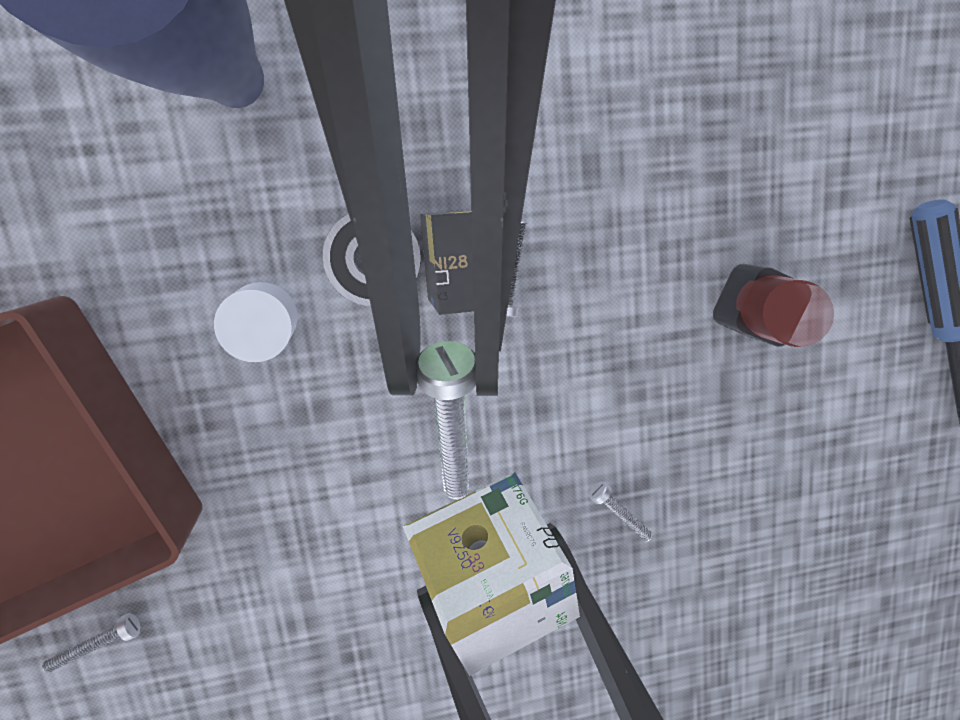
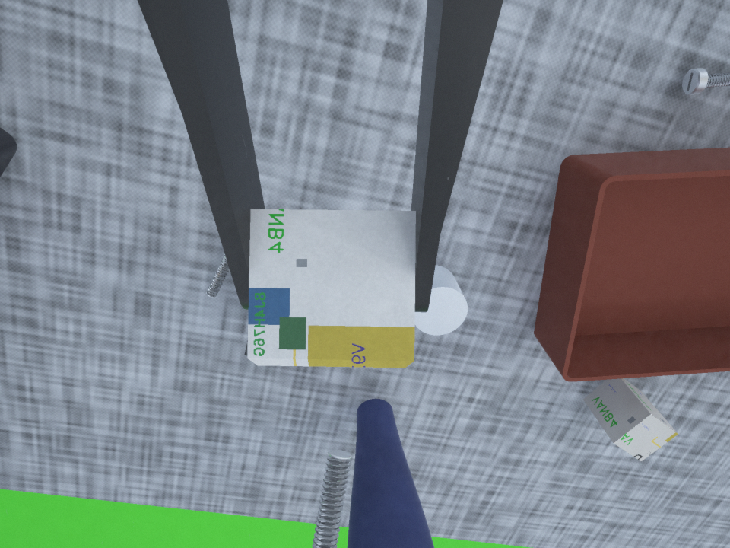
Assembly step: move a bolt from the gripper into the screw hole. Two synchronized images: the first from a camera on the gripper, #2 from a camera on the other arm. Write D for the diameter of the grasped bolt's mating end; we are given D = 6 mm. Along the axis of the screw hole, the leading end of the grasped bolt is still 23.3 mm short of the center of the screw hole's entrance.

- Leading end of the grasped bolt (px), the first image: (456, 489)
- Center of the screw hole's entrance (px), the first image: (474, 537)
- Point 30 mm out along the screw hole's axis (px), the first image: (450, 472)
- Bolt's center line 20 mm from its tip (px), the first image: (452, 436)
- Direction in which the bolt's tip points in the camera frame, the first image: [0.02, 0.70, 0.72]
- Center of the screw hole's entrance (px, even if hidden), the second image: (341, 355)
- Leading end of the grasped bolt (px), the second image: (340, 453)
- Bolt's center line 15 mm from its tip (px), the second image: (329, 517)
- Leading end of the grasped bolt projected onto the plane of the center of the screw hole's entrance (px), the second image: (341, 355)
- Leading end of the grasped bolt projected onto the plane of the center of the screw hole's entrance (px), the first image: (474, 537)
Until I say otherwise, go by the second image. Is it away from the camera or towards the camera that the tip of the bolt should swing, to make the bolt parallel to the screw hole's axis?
Towards
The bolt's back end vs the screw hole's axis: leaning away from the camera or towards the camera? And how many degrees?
2.8 deg towards
